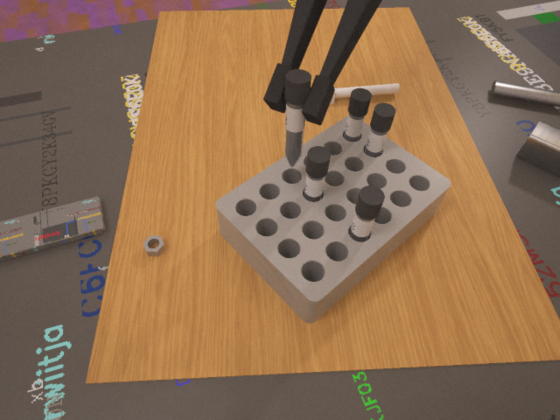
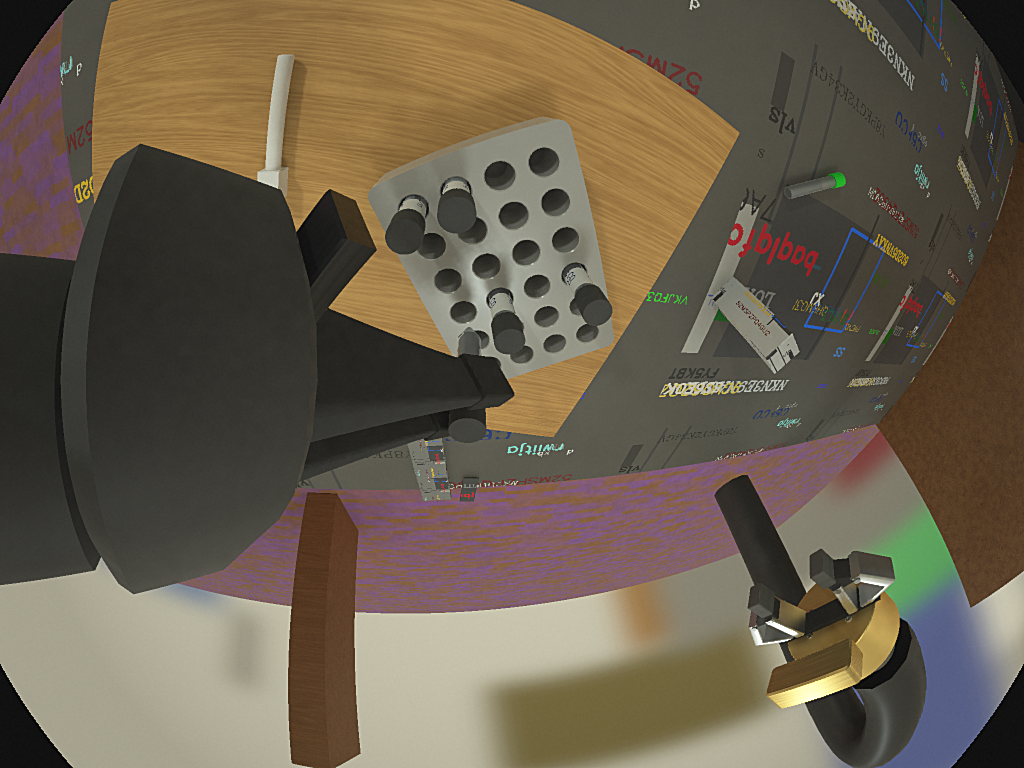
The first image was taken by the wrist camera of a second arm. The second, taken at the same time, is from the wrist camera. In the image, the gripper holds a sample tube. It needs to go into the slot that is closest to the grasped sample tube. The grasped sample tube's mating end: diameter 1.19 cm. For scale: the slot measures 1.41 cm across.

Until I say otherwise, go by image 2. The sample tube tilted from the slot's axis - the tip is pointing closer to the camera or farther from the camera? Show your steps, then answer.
If it were straight, the sample tube would be seen about 35° from end-on
It's seen about 33° from end-on
Its tail end leans 35 - 33 = 2° closer to the camera, so its tip points farther from the camera
So: Farther
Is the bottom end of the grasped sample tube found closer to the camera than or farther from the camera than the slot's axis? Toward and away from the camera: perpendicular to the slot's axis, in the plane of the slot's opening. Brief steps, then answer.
Image 2: tip at (469, 329), slot at (463, 312)
Image 1: tip at (291, 166), slot at (292, 175)
Let g be the gap along the axis, d the offset away from image 2's camera, and s the offset to the right in image 2
s ≈ 2.4 mm
In image 2 it looks 8.8 mm out along the axis: 0.54 g + 0.84 d - 0.01 s = 8.8
In image 1 it looks 6.5 mm out along the axis: 0.66 g - 0.36 d - 0.66 s = 6.5
Solving: g = 13.3 mm, d = 1.9 mm
So: Farther
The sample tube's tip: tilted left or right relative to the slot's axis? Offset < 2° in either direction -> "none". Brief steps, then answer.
Tip at (469, 329)
50 mm back along its center line: (467, 397)
If it were straight, that would be at (475, 399)
The difference has a component of 7.9 px left
At about 2.44 px/mm, that's 7.9 / 2.44 = 3.2 mm
Its tail end leans asin(3.2 / 50) = 4° that way, so its tip points right
So: Right
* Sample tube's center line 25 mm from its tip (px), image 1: (294, 137)
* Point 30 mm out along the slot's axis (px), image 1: (294, 145)
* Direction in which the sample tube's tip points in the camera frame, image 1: [-0.01, 0.65, 0.76]
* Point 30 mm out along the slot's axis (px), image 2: (465, 346)
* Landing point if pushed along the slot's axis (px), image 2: (468, 315)
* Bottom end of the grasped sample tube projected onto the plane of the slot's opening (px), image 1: (290, 178)
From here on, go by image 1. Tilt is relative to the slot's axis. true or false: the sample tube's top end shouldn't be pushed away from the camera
true
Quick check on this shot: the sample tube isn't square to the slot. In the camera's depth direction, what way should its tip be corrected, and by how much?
Away from the camera, 4°
